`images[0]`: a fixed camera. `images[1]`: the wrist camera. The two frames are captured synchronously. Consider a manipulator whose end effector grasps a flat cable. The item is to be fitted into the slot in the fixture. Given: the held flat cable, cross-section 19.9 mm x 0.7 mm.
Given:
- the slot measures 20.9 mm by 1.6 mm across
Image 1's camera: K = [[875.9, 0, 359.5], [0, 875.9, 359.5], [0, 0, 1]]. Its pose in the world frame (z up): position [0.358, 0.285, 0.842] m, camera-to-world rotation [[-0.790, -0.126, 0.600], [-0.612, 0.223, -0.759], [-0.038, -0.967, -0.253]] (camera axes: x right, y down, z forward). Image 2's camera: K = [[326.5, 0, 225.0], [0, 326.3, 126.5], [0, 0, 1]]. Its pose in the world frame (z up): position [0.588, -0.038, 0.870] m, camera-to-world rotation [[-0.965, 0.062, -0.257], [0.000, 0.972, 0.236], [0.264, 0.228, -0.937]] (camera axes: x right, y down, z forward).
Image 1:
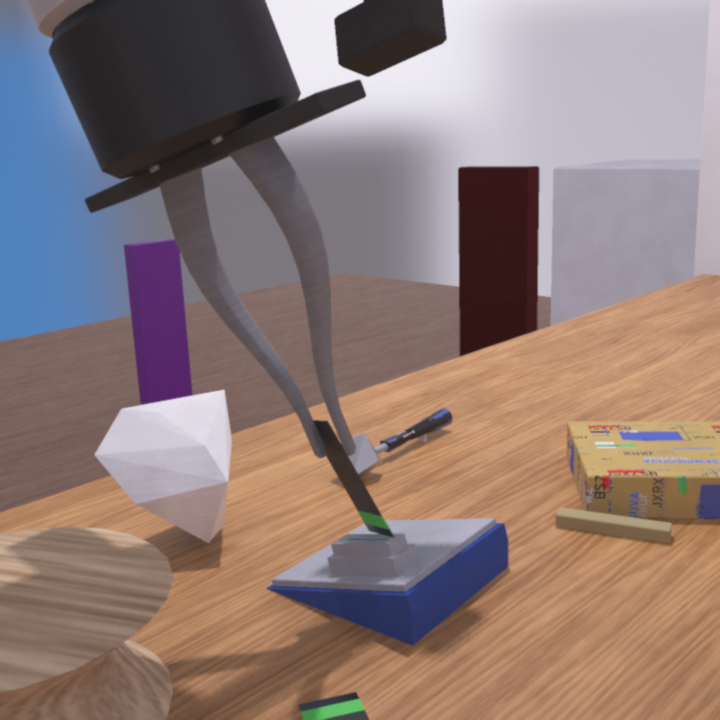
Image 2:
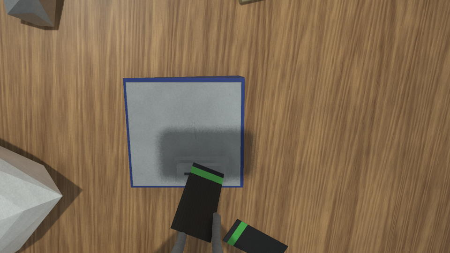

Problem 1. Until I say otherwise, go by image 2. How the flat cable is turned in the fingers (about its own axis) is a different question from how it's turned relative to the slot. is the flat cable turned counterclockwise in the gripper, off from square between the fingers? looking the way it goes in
no

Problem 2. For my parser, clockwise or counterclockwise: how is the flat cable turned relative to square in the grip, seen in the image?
clockwise

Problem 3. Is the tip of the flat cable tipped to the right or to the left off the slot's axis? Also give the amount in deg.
4 deg right

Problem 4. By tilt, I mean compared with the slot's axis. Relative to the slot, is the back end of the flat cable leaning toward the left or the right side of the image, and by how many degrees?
Toward the left side, 4 degrees

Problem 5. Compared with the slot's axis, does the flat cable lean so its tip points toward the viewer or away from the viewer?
toward

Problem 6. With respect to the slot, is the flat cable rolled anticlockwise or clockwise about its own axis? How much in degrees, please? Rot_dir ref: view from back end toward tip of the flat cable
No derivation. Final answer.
22 deg clockwise

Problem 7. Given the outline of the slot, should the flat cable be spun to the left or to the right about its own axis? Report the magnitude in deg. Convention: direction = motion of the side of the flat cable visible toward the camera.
22 deg left

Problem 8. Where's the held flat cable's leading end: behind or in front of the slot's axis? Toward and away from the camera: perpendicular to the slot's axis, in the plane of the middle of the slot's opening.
in front

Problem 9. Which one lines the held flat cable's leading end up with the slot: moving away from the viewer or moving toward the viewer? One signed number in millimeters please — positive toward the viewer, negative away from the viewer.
-4.5

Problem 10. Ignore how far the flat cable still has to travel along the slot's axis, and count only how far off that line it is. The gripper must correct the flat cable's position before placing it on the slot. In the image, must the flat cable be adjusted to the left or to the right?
To the left

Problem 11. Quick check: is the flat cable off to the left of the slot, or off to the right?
It's off to the right.
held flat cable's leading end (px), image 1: (381, 533)
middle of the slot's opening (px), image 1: (367, 538)
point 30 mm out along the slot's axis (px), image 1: (348, 466)
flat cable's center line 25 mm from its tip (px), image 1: (351, 481)
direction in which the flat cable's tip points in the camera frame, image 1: [0.47, 0.86, 0.20]
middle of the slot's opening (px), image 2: (201, 174)
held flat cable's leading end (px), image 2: (208, 168)
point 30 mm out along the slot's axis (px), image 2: (197, 195)
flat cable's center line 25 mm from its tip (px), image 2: (201, 195)
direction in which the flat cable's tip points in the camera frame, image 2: [0.11, -0.47, 0.87]
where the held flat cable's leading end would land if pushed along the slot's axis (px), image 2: (208, 168)
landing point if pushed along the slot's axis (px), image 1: (381, 535)
